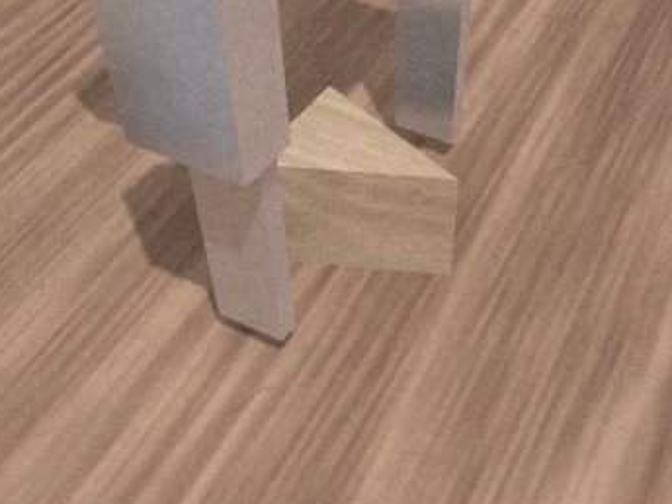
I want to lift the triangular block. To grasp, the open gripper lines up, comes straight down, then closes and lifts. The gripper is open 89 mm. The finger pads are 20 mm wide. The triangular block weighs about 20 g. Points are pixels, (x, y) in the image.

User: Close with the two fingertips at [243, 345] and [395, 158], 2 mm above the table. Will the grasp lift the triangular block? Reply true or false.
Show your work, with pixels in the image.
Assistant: Way in: clear.
The fingers overlap it by 31 mm from their tips.
Width at the pads: 37 mm
Once gripped, the pads press on it about 20° from head-on.
Weight: about 20 g
Center of mass: [346, 191], 3 mm horizontally from the middle of where it's gripped
The pads can hold that.
Answer: true
